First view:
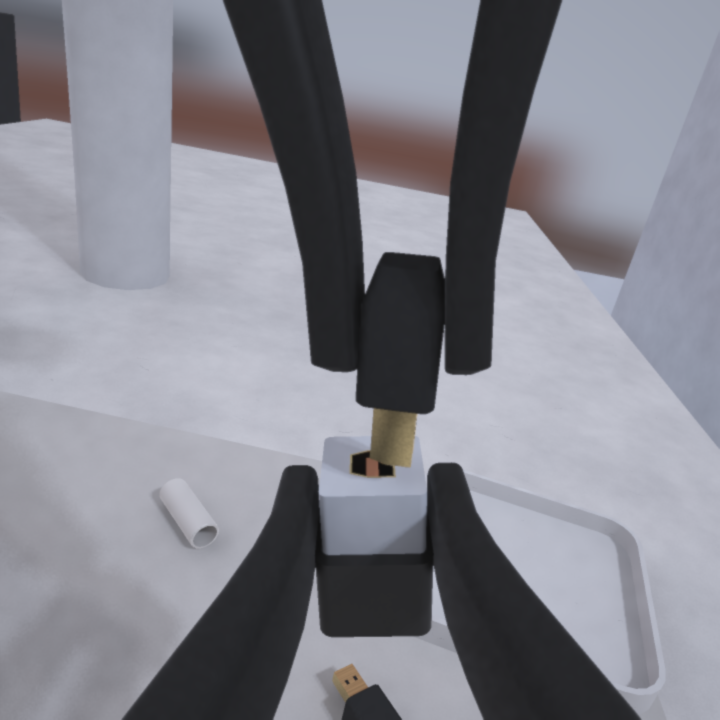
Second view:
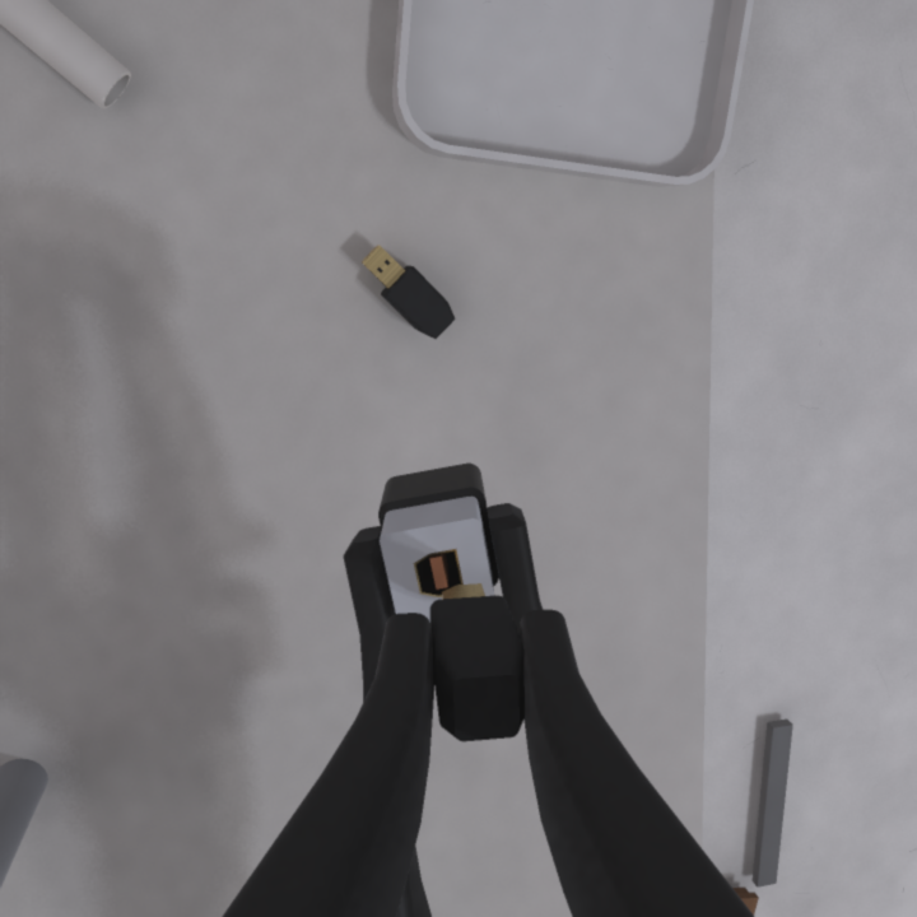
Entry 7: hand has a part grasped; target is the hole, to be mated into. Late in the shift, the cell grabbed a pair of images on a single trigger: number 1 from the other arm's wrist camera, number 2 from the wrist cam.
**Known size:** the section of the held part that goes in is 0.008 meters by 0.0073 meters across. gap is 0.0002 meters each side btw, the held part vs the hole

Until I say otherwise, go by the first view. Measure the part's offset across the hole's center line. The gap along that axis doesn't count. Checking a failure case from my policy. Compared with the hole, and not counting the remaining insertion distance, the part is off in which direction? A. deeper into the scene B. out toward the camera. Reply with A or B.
B
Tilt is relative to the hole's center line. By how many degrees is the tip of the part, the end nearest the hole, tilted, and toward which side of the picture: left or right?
5° to the left
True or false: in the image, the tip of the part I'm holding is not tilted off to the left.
False
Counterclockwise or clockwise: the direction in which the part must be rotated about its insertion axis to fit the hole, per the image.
counterclockwise
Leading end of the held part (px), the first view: (392, 453)
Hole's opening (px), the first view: (372, 463)
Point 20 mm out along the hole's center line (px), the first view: (370, 367)
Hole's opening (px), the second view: (438, 574)
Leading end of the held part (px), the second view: (462, 604)
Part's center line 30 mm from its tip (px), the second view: (482, 689)
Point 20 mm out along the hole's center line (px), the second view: (437, 625)
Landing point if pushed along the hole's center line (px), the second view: (461, 592)
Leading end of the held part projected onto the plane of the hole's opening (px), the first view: (392, 477)
